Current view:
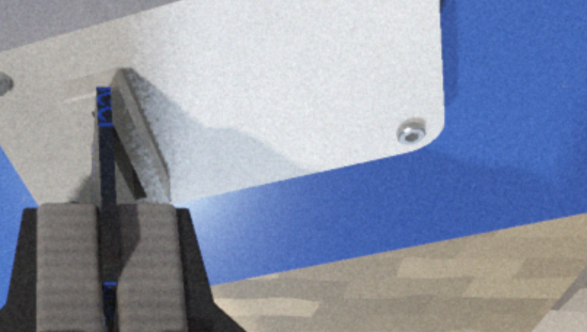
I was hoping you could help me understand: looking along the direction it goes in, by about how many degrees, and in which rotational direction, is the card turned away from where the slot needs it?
21° clockwise
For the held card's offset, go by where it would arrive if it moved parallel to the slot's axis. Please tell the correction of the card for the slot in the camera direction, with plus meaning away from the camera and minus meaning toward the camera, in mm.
+8.5 mm
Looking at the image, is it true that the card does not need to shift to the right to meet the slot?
No
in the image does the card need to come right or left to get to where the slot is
right
